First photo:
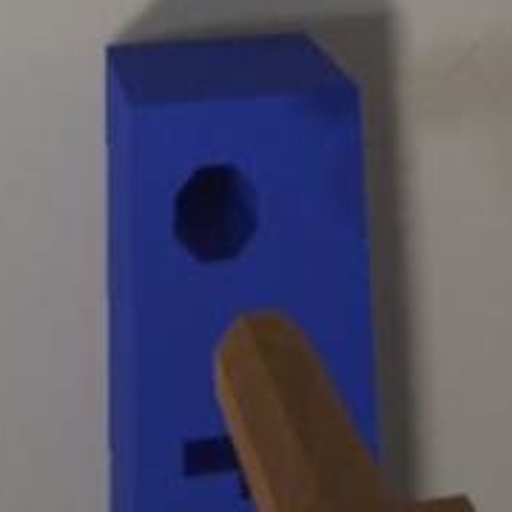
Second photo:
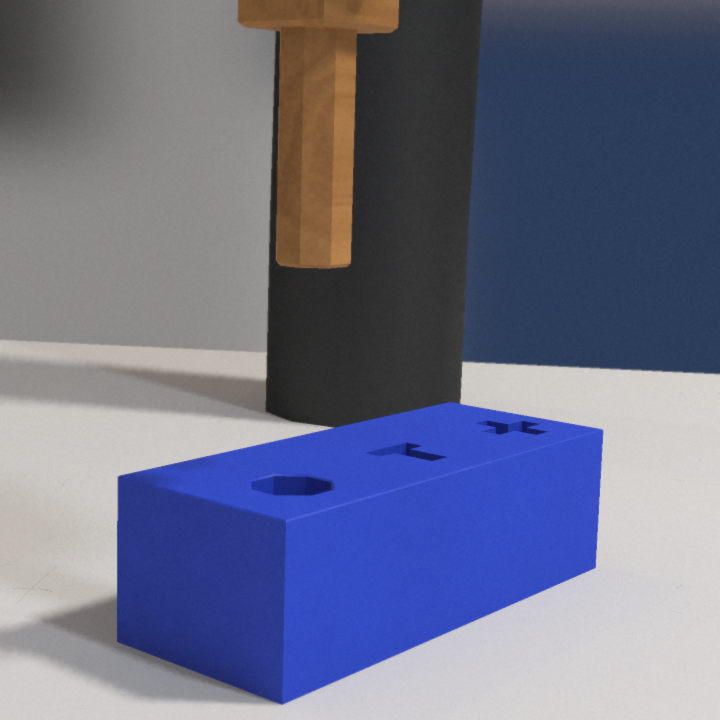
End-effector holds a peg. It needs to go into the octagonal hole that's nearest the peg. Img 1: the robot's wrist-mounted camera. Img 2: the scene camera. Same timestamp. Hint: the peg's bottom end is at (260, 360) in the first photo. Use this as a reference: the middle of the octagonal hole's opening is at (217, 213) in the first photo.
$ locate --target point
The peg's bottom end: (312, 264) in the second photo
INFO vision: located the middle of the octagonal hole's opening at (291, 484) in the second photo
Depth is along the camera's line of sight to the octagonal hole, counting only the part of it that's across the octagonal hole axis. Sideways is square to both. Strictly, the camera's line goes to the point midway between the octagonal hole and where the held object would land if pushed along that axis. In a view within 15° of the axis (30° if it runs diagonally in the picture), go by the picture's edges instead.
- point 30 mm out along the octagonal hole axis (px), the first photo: (259, 298)
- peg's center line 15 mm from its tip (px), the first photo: (290, 427)
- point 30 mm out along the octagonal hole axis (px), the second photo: (294, 341)
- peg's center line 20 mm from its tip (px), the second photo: (315, 163)
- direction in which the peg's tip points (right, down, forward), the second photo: [-0.03, 0.99, 0.16]
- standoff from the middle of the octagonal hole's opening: 45.9 mm
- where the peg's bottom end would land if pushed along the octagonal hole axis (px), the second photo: (307, 488)
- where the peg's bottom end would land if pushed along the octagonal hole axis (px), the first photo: (196, 216)
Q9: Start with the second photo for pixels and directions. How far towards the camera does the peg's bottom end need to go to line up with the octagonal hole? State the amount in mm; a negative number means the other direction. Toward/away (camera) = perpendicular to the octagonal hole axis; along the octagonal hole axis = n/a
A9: -2.8
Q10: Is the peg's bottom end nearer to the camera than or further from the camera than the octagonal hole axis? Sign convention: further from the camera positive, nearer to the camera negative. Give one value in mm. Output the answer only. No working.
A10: -2.8
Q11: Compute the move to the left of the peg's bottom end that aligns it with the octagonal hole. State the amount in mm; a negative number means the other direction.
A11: 3.3
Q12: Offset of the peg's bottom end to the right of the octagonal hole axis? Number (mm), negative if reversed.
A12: 3.3
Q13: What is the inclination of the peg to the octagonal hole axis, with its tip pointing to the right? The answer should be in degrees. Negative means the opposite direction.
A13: 0
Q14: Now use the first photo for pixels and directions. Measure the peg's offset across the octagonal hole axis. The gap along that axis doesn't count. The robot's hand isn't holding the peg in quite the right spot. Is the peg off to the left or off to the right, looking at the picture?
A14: It's off to the left.
